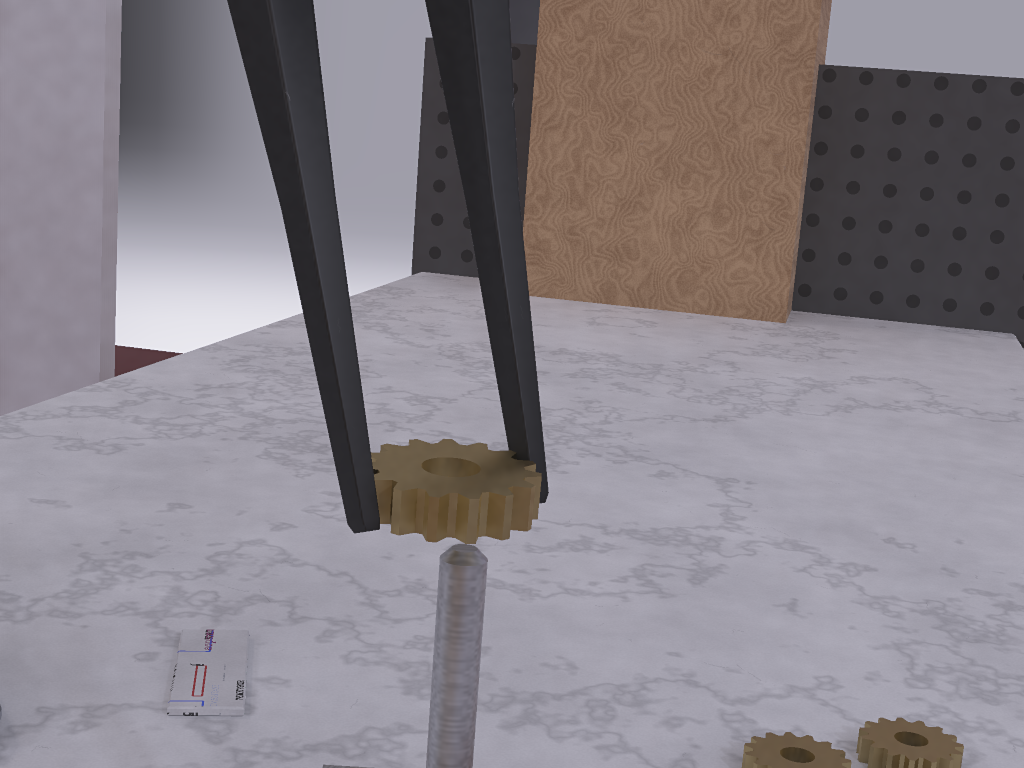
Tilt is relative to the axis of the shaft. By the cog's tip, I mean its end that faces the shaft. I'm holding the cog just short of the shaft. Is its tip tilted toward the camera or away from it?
Away from the camera.
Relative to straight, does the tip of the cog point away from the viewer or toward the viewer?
away
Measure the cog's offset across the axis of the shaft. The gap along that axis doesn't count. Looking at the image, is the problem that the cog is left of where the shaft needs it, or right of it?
It's left of it.
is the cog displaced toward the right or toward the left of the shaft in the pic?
toward the left
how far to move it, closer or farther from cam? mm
farther, 4.6 mm
